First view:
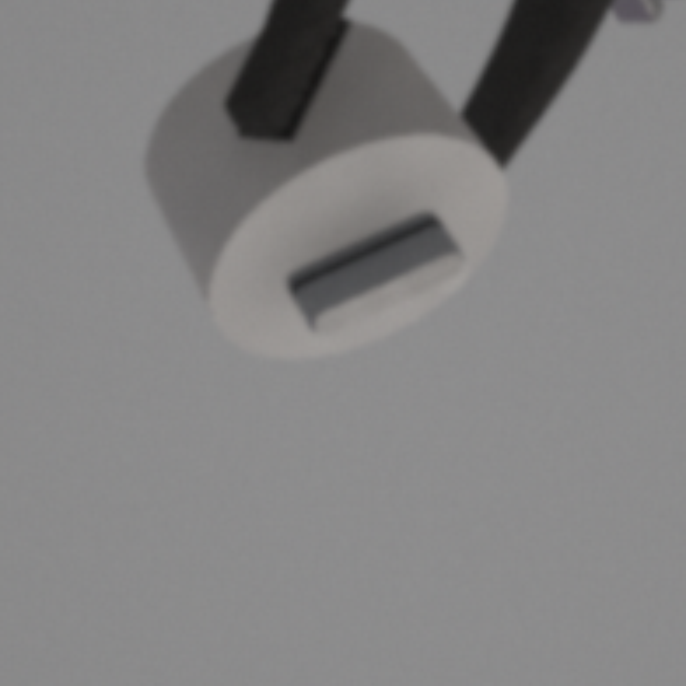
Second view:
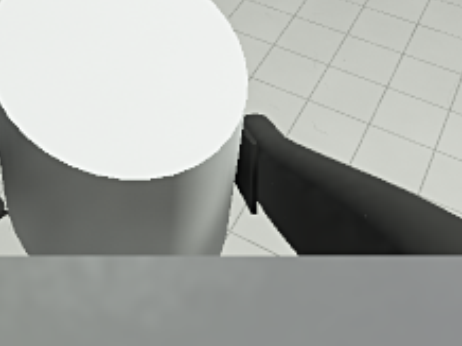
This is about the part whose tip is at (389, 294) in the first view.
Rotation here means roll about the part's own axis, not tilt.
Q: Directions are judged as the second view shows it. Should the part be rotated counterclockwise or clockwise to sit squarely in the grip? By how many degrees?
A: Clockwise, 18.6°

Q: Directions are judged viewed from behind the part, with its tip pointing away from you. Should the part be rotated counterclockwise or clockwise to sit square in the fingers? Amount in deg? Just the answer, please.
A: Clockwise, 18.6°

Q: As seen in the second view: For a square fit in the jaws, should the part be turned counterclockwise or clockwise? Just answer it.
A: Clockwise
